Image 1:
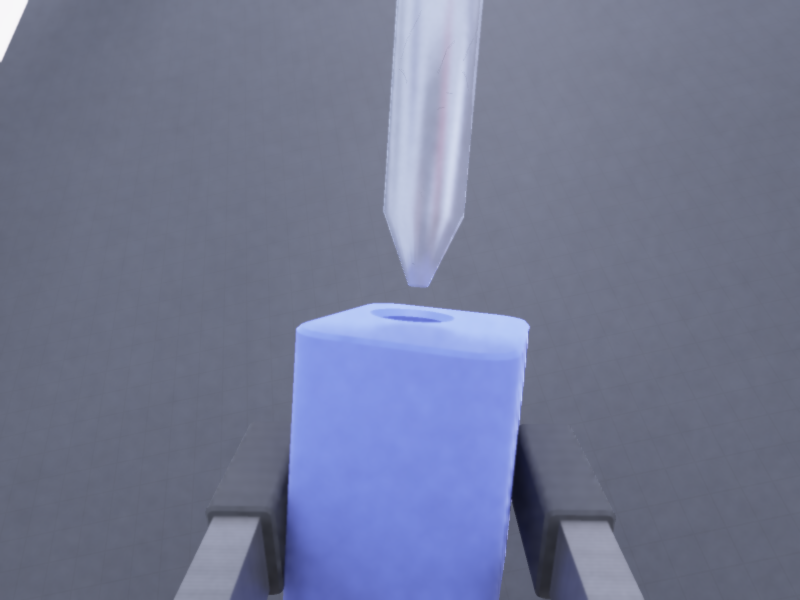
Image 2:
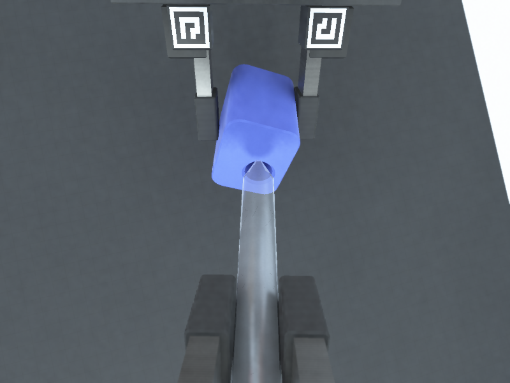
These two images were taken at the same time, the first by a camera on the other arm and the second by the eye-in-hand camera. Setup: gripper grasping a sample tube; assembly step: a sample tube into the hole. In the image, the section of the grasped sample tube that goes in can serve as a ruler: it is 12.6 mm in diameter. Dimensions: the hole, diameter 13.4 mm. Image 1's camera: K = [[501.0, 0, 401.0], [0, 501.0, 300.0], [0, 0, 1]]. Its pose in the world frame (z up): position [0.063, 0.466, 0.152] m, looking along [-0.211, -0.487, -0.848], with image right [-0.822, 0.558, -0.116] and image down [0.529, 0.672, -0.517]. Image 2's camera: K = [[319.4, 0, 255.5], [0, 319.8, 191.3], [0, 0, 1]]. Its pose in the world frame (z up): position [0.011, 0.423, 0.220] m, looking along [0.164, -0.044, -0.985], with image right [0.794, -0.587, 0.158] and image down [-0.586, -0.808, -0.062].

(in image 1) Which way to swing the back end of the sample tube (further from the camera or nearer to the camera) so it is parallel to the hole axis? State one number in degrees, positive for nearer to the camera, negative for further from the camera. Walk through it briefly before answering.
Tip at (418, 285)
30 mm back along its center line: (433, 89)
If it were straight, that would be at (433, 91)
The difference has a component of 2.2 px nearer to the camera
At about 1.99 px/mm, that's 2.2 / 1.99 = 1.1 mm
Its back end leans asin(1.1 / 30) = 2° that way, so its tip points further from the camera
Answer: -2

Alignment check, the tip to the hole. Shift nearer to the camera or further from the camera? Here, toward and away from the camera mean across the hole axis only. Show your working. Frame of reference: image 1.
Image 1: tip at (418, 285), hole at (412, 315)
Image 2: tip at (258, 162), hole at (258, 173)
Let g be the gap along the axis, d the offset away from image 1's camera, and s the offset to the right in image 1
s ≈ 0.6 mm
In image 1 it looks 4.7 mm out along the axis: 0.99 g + 0.14 d = 4.7
In image 2 it looks -4.7 mm out along the axis: 0.71 g + 0.7 d - 0.03 s = -4.7
Solving: g = 6.6 mm, d = -13.4 mm
Answer: further

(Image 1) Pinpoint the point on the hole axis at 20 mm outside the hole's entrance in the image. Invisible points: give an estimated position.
(420, 207)

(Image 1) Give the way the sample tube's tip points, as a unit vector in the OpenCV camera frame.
[-0.07, 0.99, 0.15]

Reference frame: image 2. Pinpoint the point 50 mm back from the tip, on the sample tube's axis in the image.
(257, 264)

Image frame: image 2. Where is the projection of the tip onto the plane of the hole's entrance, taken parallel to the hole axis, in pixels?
(258, 152)

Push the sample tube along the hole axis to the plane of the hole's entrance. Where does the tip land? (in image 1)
(414, 327)
